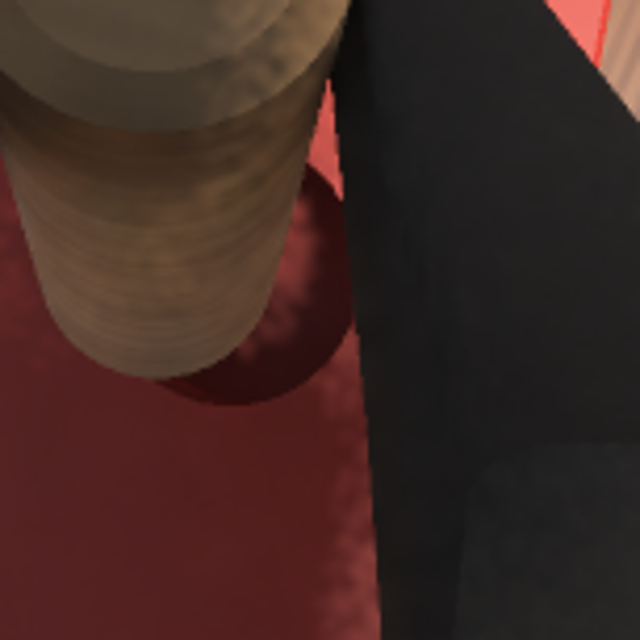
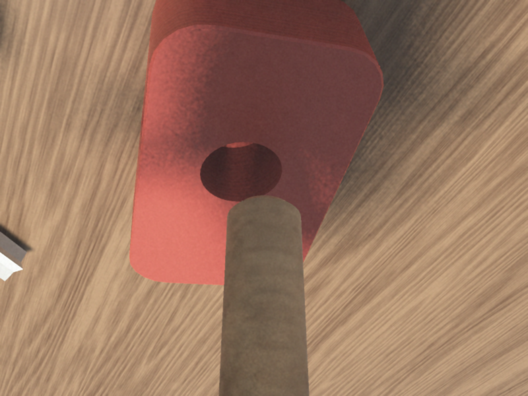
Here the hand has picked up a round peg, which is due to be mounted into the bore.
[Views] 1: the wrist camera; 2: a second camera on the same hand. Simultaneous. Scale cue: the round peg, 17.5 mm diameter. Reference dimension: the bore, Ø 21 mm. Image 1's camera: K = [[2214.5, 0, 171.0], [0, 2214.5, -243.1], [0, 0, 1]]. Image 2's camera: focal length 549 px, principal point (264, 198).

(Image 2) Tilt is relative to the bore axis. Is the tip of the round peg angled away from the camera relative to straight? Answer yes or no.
no
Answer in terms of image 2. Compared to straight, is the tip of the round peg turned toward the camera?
Yes
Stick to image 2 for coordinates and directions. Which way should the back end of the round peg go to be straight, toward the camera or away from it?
Toward the camera, by 7°.
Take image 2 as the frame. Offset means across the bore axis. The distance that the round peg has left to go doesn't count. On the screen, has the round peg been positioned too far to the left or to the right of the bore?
It has been positioned too far to the right.
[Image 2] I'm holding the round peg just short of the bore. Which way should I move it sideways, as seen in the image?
Left.
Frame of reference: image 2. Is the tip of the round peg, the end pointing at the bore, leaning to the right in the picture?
Yes
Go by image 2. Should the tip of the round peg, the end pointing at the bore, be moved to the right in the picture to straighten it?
No
